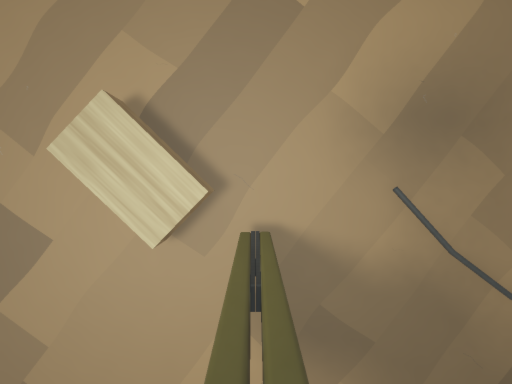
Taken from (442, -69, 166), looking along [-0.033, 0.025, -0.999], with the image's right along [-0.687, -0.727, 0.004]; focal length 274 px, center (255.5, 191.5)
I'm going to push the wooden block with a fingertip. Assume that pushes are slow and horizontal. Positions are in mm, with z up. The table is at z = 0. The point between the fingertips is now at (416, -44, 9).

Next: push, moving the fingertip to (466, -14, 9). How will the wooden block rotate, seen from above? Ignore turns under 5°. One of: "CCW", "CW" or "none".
CW

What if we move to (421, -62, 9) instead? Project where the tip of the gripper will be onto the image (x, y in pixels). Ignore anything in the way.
(271, 215)
